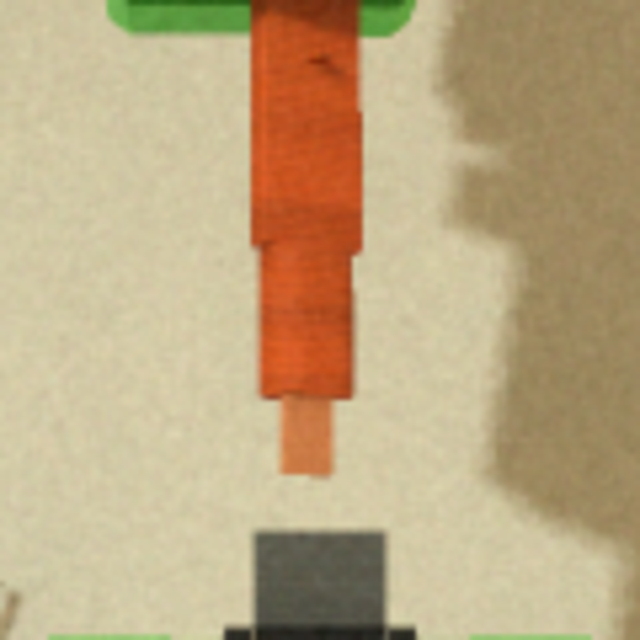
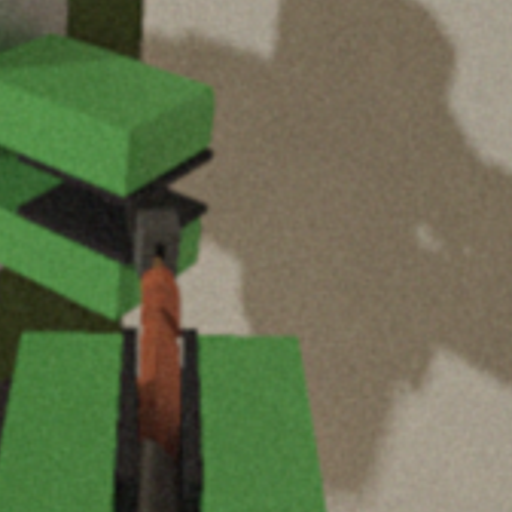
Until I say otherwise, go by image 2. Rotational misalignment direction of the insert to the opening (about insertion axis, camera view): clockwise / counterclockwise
counterclockwise
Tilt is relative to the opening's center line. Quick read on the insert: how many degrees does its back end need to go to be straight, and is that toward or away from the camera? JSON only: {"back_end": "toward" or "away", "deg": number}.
{"back_end": "away", "deg": 2}
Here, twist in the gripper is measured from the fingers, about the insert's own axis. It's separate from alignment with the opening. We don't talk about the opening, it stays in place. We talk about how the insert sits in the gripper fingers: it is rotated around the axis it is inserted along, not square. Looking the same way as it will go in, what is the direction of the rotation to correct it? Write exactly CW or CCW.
CW
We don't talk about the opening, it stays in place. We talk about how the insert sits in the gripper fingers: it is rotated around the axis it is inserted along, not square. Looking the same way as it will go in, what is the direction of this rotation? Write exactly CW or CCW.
CCW
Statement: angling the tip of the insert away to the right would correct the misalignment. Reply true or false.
false
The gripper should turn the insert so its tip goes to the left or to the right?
So the tip goes to the left.
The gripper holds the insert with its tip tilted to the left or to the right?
The tip is tilted to the right.
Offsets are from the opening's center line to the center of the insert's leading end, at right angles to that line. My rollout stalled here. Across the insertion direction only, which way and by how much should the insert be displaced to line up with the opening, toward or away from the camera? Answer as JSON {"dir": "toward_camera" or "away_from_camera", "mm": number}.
{"dir": "away_from_camera", "mm": 1.0}
